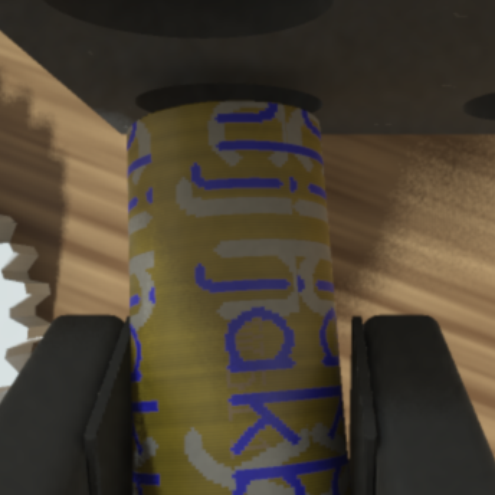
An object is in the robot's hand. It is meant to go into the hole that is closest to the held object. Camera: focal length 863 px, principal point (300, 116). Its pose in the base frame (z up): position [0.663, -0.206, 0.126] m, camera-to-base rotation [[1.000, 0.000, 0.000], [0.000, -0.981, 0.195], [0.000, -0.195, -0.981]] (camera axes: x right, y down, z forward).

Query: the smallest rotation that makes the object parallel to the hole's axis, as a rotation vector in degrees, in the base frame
[6, 0, -4]
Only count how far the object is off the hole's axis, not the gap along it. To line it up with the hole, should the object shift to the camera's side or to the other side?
the other side
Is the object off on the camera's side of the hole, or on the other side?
the camera's side
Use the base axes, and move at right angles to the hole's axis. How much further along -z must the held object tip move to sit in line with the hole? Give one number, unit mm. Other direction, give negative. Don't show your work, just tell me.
10.5
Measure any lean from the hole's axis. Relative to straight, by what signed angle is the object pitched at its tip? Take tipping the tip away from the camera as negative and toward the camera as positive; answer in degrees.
-6°
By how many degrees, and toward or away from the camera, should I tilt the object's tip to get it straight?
6 degrees, toward the camera.
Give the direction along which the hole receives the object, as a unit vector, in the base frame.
[0.00, 1.00, 0.00]
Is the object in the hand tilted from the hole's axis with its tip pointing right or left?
Left
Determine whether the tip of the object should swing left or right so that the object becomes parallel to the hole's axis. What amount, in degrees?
4° right
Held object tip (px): (224, 128)
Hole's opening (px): (229, 104)
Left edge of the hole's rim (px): (135, 103)
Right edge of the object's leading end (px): (318, 124)
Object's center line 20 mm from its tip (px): (233, 314)
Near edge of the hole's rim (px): (230, 83)
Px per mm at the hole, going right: 8.2
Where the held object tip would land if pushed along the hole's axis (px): (224, 85)
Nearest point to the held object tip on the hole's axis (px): (228, 144)
